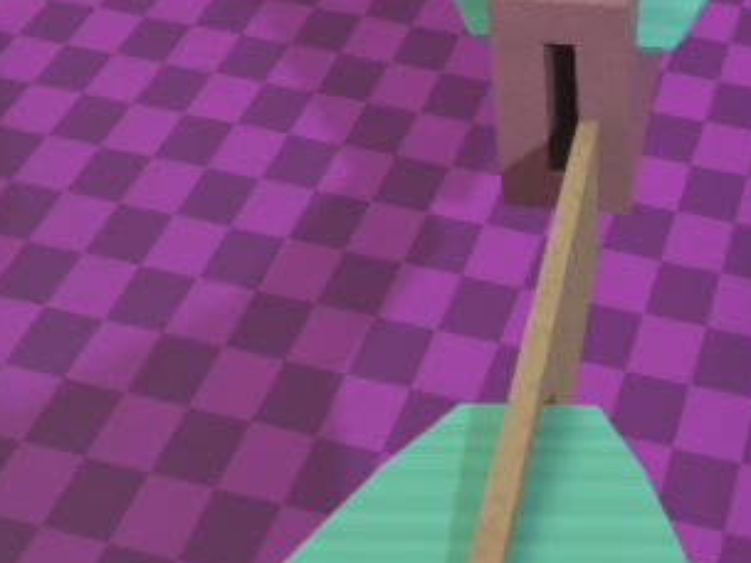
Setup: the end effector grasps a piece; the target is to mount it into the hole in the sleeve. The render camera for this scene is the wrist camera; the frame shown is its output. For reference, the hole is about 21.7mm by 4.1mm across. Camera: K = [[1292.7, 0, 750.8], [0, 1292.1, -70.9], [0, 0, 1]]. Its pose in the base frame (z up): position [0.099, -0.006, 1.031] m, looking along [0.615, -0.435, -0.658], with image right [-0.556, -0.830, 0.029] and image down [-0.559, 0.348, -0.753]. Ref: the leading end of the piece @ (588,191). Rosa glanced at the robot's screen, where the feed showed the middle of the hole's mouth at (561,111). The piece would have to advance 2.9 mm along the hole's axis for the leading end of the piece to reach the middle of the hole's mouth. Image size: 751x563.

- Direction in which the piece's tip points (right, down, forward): [-0.02, -0.28, 0.96]
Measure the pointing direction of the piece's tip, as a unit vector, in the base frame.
[0.76, -0.50, -0.42]
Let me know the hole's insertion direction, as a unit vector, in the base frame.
[0.78, -0.61, -0.15]
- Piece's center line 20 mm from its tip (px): (571,272)
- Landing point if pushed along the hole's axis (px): (591,176)
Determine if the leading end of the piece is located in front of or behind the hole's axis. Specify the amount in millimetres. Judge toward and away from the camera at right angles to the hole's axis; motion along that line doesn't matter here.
9.9 mm behind
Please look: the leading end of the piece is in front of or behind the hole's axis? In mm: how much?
9.9 mm behind
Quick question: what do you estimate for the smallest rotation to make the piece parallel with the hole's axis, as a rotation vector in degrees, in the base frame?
[-10, -12, -4]
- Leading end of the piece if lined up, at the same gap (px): (557,126)
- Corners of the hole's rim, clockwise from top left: (542,44), (574,46), (579,174), (549,172)
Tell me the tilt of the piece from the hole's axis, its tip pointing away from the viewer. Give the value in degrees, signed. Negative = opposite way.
17
